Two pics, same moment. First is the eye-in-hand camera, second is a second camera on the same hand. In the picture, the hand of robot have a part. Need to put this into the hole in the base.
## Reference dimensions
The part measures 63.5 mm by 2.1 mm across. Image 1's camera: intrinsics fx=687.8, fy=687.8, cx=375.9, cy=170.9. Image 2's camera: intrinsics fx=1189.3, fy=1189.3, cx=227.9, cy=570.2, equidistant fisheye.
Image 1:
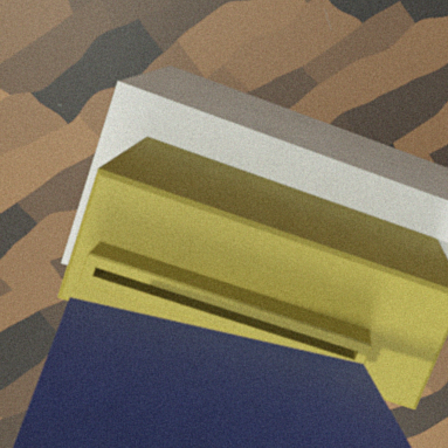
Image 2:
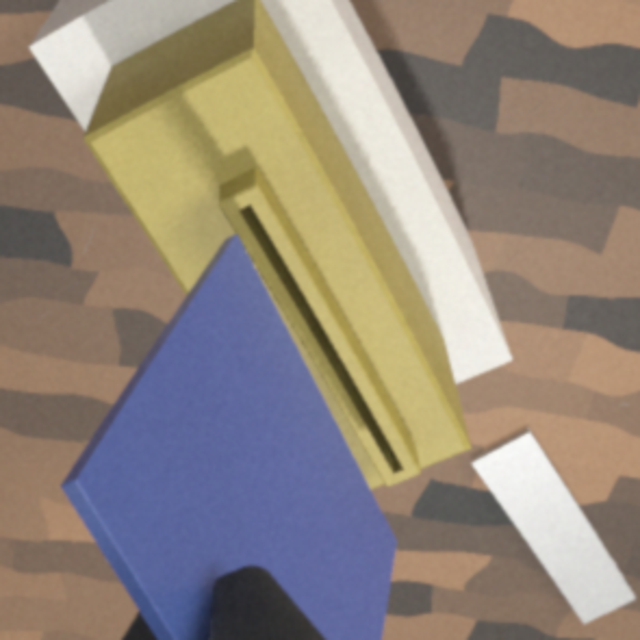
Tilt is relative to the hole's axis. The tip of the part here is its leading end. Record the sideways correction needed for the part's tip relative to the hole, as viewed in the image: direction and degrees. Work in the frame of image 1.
Right, 11°
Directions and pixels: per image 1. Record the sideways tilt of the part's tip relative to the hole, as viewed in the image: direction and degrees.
Left, 11°
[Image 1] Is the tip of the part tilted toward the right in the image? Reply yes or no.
no
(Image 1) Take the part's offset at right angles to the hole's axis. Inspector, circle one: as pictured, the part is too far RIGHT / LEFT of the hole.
Right
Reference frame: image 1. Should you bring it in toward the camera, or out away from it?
Out away from it
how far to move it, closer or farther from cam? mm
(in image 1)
farther, 3 mm
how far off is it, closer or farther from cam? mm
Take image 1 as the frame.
closer, 3 mm
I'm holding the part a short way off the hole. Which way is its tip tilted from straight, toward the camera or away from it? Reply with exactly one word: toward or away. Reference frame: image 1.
away
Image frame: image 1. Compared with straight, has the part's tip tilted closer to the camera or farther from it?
Farther from the camera.
